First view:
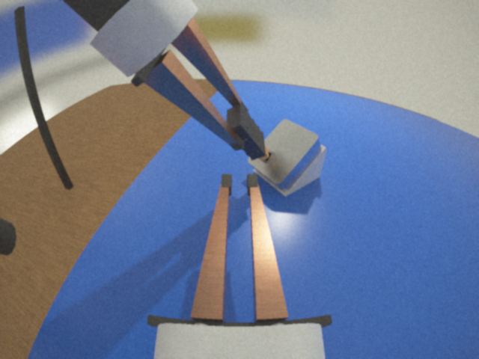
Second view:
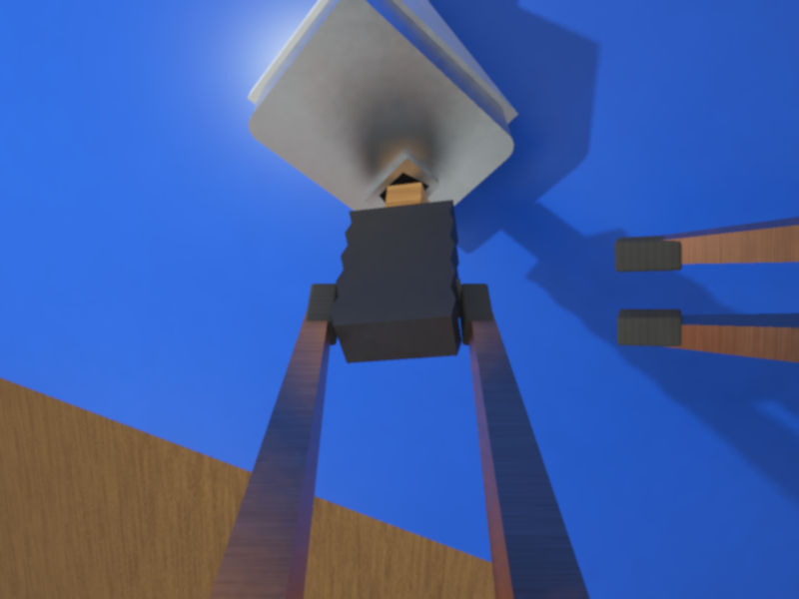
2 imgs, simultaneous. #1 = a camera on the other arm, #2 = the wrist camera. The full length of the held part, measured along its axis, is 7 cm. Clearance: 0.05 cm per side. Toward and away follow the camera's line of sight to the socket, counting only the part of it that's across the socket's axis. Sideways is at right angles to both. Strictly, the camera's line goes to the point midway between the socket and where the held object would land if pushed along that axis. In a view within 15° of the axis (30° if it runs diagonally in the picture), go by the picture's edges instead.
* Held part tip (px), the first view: (264, 154)
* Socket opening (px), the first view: (265, 154)
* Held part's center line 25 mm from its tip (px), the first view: (255, 142)
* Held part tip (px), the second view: (406, 195)
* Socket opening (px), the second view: (402, 192)
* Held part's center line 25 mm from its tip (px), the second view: (403, 238)
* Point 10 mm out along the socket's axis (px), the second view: (402, 207)
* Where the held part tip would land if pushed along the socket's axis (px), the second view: (406, 192)
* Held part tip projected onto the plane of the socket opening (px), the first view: (265, 155)
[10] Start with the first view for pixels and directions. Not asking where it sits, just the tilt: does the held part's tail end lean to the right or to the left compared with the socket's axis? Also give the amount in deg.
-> 1° left
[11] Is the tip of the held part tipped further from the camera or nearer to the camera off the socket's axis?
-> Nearer
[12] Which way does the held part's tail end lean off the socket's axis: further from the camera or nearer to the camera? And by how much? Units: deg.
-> 4° further
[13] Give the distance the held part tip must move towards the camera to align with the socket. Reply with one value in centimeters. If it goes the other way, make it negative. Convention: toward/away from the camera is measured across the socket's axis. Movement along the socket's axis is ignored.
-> -0.16
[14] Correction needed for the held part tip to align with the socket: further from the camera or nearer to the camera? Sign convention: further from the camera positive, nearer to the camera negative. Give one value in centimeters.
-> +0.16
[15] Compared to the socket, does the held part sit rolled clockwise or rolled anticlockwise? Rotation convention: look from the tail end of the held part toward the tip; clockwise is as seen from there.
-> Clockwise
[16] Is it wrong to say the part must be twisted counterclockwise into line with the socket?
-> No
